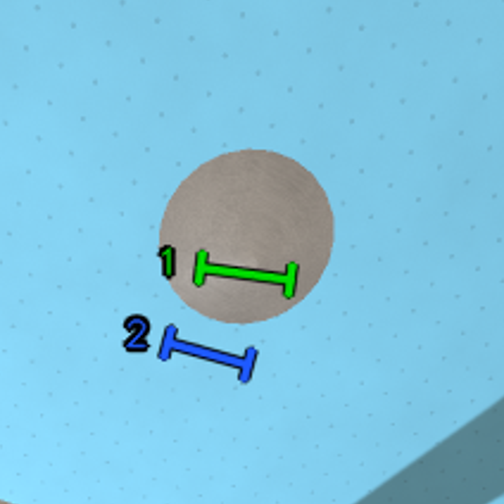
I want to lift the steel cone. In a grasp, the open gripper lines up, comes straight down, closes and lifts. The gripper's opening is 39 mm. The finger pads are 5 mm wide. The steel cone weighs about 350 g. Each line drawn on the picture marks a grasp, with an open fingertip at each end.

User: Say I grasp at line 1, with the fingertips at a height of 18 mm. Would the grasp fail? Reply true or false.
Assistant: true
